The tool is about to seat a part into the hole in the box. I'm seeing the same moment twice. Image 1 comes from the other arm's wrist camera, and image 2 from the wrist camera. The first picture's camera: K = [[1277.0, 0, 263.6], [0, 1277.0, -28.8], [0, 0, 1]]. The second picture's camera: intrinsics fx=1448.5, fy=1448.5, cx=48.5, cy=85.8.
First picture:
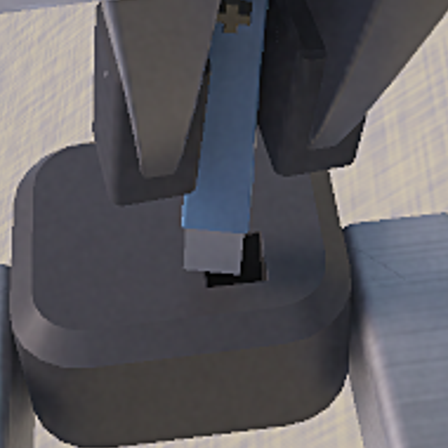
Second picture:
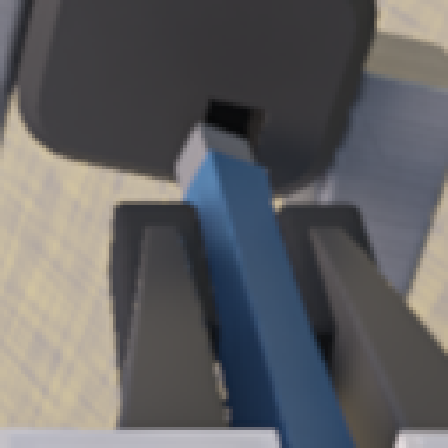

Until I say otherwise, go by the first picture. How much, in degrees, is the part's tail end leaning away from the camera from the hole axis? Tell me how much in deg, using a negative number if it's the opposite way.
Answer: 0

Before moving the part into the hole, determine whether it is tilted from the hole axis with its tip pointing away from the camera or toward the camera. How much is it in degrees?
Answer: 0°

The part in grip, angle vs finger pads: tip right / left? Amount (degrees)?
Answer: 0°

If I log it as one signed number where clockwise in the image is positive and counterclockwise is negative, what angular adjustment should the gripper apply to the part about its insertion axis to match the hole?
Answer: -11°

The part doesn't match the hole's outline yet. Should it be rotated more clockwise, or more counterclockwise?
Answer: It should be rotated more counterclockwise.

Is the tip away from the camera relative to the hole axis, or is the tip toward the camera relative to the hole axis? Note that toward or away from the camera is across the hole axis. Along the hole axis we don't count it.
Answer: Toward

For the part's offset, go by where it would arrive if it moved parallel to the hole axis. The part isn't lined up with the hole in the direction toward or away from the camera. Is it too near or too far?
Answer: Too near

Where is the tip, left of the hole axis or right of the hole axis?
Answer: Left

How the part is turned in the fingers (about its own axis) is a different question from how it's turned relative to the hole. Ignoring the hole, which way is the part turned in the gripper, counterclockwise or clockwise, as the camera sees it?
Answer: It's turned clockwise in the gripper.

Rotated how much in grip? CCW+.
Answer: -20°

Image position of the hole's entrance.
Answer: (233, 259)

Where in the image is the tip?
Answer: (214, 250)

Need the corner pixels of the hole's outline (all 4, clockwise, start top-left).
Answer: (201, 238), (259, 232), (267, 279), (206, 286)

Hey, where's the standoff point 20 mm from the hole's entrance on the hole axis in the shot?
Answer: (223, 109)

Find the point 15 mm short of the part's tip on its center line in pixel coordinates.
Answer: (223, 136)

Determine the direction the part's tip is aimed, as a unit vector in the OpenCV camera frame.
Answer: [-0.08, 0.78, 0.63]

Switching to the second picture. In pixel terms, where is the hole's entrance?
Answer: (231, 130)

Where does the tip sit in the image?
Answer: (210, 152)

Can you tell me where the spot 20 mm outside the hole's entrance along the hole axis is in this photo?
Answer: (242, 238)

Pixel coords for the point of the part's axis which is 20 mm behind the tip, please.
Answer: (243, 270)

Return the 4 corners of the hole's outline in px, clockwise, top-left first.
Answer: (210, 99), (267, 111), (251, 161), (195, 149)

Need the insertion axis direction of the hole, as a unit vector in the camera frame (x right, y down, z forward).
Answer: [0.07, -0.42, 0.90]

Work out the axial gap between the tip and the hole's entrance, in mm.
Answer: 3.1 mm

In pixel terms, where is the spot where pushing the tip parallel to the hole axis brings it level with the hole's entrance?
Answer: (209, 137)

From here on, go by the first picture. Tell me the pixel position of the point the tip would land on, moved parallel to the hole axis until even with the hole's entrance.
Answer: (215, 271)
